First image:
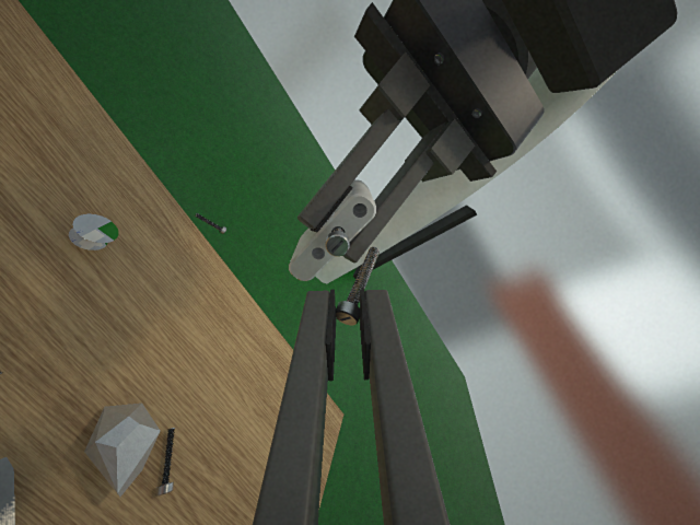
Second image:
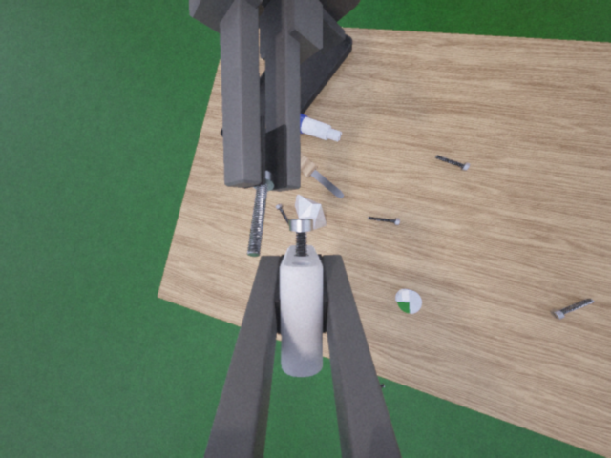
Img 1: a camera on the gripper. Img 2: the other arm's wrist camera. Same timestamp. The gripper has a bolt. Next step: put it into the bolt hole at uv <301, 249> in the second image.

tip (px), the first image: [374, 250]
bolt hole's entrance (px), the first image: [318, 253]
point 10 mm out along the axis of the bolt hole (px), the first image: [316, 262]
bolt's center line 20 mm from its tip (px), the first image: [362, 278]
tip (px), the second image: [253, 255]
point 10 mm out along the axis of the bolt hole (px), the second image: [301, 231]
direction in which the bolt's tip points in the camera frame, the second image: [-0.01, 0.89, -0.46]
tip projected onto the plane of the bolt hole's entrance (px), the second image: [253, 258]
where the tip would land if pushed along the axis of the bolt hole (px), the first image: [374, 249]

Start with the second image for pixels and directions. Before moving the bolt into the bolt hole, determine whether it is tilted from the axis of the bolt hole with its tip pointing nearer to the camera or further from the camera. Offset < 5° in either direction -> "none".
nearer

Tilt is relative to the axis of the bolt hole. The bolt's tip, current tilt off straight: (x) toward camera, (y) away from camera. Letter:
x

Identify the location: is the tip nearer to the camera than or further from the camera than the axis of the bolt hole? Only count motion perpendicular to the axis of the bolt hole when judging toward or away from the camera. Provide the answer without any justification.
nearer

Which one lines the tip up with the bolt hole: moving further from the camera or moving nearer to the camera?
further

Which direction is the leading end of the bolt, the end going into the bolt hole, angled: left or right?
left

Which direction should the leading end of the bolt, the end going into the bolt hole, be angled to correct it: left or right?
right

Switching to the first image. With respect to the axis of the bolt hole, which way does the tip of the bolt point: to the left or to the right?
right
